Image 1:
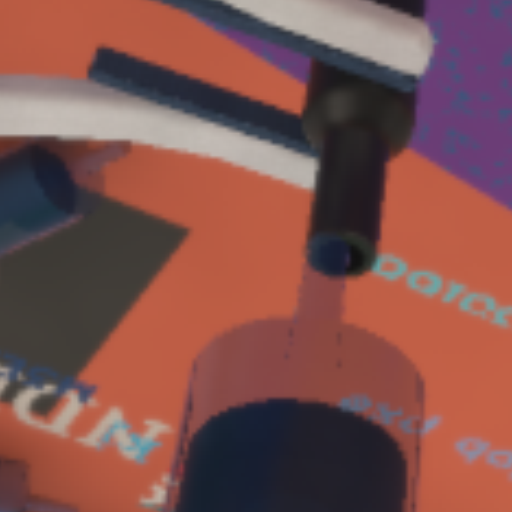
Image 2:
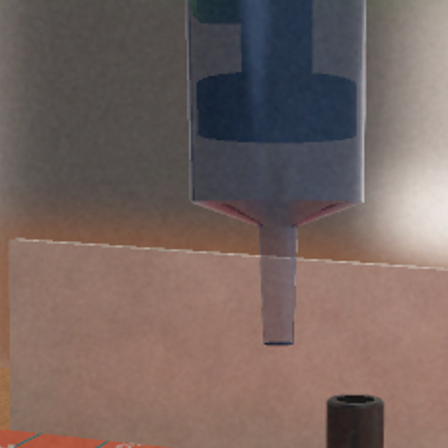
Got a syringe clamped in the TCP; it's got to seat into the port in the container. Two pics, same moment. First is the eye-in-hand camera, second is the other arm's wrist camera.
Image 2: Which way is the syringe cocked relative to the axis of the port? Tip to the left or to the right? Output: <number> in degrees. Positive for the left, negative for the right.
0.0

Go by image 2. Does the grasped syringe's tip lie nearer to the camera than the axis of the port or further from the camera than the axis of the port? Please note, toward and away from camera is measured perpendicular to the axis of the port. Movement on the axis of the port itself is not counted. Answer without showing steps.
nearer
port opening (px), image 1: [340, 257]
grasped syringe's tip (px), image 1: [328, 246]
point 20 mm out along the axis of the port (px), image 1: [321, 406]
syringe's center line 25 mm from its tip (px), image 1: [299, 452]
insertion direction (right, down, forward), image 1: [0.00, -0.70, 0.71]
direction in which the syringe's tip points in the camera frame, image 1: [0.00, -0.70, 0.71]
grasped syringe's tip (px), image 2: [278, 343]
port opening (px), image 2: [355, 399]
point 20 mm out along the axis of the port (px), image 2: [356, 251]
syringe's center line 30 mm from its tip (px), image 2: [276, 104]
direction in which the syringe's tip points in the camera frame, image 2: [0.00, 0.99, 0.17]
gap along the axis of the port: 8.2 mm
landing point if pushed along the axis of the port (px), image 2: [279, 405]
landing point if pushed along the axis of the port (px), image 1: [336, 187]
